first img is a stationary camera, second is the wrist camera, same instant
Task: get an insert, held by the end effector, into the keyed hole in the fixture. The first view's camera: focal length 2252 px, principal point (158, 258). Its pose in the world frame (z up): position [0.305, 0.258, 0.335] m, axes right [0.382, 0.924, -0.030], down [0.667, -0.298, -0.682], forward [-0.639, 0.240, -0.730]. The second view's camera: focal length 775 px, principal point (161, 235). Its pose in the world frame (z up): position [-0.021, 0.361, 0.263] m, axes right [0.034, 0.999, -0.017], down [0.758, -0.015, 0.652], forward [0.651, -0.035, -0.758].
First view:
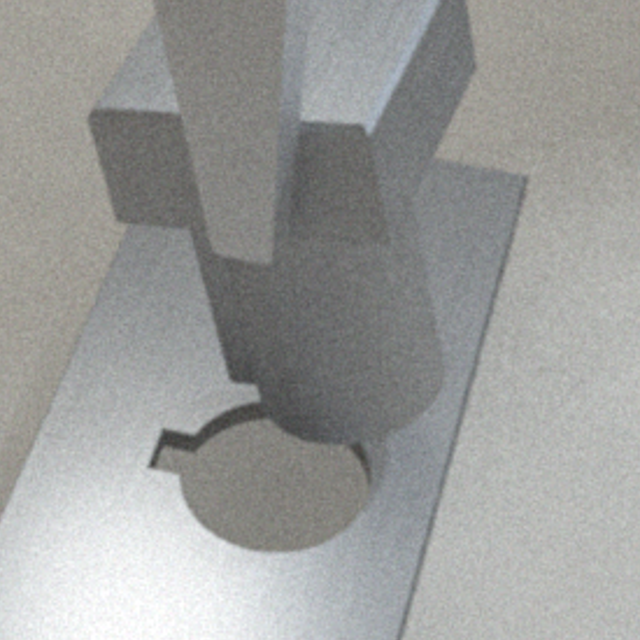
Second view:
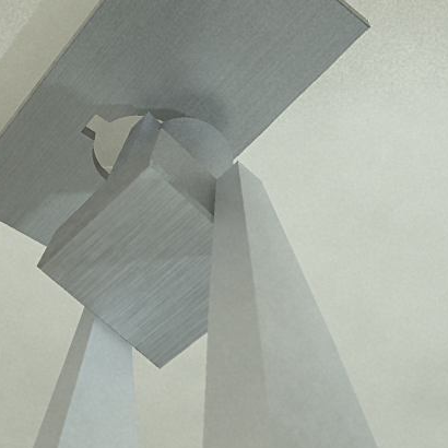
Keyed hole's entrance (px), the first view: (274, 474)
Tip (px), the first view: (352, 379)
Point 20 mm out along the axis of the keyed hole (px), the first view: (275, 389)
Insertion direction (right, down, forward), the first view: [0.03, 0.68, 0.73]
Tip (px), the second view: (185, 162)
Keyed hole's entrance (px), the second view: (138, 155)
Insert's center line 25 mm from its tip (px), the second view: (175, 199)
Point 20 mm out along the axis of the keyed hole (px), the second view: (136, 194)
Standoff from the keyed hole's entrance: 10.5 mm
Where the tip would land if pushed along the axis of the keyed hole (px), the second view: (185, 142)
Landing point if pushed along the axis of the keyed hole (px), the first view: (349, 423)

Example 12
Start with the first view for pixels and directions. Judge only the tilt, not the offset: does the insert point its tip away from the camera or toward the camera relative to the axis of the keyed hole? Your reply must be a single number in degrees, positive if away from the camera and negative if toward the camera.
-8

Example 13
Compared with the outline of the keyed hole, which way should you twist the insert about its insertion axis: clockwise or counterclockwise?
Twist it counterclockwise.

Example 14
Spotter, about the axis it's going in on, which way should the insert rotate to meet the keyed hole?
Counterclockwise

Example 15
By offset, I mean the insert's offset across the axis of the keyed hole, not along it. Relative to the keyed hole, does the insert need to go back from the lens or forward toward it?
Forward toward the lens, 10.4 mm.

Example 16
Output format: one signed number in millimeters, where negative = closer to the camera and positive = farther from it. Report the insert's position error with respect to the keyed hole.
10.4
